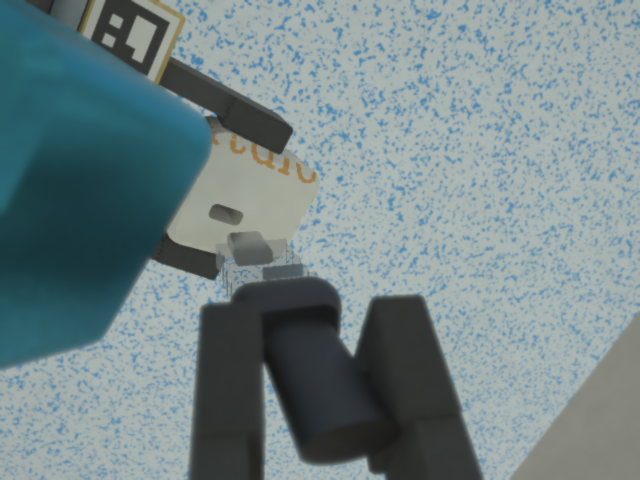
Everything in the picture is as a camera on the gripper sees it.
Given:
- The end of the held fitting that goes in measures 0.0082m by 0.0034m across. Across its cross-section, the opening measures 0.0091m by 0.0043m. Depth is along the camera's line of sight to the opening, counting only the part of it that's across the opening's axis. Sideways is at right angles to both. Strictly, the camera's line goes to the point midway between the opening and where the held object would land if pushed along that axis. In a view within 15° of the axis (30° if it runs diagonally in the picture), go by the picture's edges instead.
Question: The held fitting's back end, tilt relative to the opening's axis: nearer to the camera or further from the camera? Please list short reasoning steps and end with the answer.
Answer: If it were straight, the held fitting would be seen about 35° from end-on
It's seen about 22° from end-on
Its back end leans 35 - 22 = 13° nearer to the camera, so its tip points further from the camera
=> Nearer

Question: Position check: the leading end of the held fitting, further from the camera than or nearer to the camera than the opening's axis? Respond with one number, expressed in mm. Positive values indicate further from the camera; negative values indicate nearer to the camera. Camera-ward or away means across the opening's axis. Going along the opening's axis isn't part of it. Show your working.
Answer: Tip at [244, 238], opening at [226, 215]
Gap along the axis ≈ 9.6 mm
Pushed straight in, it lands at [232, 220]
Its miss has a component of 7.4 px further from the camera
Scale that way ≈ 3.37 px/mm
Offset = 7.4 / 3.37 = 2.2 mm
=> 2.2

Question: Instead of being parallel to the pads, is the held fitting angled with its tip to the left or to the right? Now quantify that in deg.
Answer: Left, 10°

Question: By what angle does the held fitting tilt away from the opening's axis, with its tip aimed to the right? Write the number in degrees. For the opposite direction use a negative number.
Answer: 2

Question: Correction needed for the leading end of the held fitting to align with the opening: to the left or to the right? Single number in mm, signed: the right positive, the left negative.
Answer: -0.6

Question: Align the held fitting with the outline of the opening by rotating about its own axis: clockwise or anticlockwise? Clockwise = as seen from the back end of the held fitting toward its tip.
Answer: Clockwise

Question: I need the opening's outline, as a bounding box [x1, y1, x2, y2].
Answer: [208, 204, 243, 225]

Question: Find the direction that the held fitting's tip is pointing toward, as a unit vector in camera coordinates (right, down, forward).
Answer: [-0.32, -0.33, 0.89]

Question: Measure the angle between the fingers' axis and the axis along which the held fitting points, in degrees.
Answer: 28°
